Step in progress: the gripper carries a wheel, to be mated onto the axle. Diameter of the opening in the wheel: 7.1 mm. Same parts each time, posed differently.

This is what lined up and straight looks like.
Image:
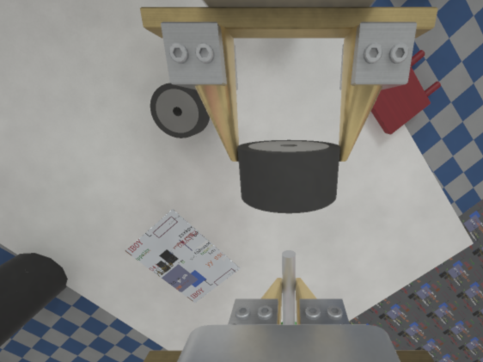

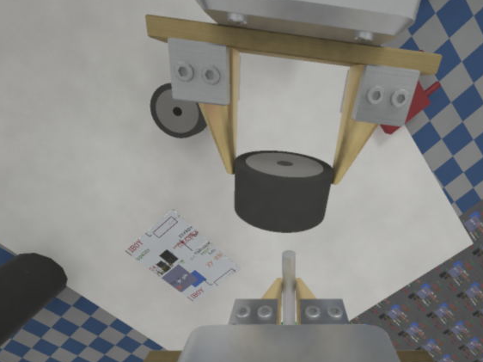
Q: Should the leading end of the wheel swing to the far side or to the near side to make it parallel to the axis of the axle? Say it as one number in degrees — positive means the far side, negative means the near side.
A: -5

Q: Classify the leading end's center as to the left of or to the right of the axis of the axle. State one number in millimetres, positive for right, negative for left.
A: -4.0

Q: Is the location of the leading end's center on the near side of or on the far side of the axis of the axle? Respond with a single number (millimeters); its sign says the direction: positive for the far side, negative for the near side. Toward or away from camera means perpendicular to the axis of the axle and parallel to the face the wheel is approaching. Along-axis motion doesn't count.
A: 2.5

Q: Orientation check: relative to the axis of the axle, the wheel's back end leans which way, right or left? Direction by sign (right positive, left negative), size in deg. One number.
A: 6

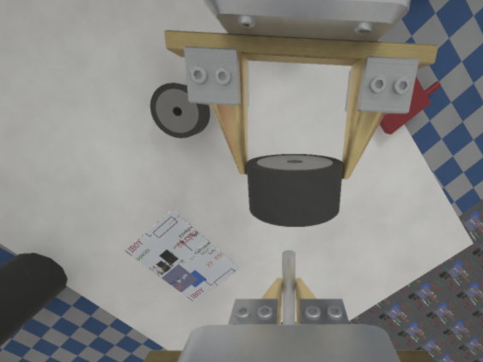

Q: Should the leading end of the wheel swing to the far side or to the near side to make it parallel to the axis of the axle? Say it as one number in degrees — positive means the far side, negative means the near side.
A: 0

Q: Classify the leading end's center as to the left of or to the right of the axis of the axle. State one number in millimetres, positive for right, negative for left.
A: 2.5

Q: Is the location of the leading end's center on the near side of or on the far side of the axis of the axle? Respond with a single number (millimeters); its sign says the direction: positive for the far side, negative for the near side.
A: 3.6

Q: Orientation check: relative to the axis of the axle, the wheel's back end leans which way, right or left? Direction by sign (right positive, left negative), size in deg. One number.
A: 0

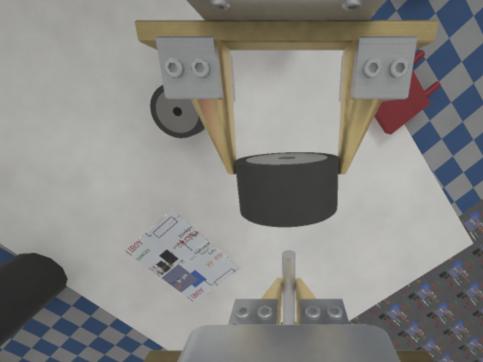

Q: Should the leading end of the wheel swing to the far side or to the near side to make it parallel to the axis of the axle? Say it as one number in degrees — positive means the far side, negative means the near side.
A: 3

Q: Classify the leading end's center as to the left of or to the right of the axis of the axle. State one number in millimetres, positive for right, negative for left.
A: -0.1

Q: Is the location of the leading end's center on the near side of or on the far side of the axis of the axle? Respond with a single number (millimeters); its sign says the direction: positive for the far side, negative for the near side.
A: -4.1

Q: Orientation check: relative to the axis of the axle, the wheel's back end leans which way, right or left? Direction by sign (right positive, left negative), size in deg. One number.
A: -2

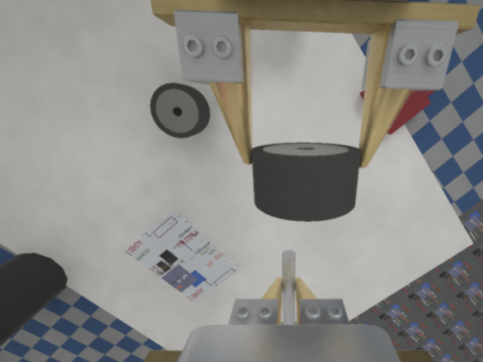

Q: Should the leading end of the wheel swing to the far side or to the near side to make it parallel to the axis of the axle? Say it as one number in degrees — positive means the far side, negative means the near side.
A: 0

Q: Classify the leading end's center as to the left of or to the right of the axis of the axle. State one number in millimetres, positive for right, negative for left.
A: 6.6

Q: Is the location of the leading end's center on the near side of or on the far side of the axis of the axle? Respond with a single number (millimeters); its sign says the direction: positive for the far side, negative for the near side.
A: -6.2

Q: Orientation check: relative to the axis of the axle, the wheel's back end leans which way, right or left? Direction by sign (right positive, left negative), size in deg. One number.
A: 0

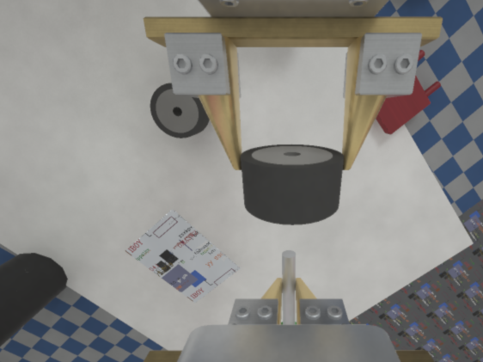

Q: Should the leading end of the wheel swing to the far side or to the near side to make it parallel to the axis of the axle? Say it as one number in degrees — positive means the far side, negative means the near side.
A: -4

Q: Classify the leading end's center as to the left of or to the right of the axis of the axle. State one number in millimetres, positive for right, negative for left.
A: 1.2

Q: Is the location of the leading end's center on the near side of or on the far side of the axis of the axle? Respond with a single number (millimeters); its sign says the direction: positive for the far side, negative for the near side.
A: -0.6

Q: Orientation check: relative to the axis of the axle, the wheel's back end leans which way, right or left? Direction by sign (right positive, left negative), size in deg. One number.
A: 0
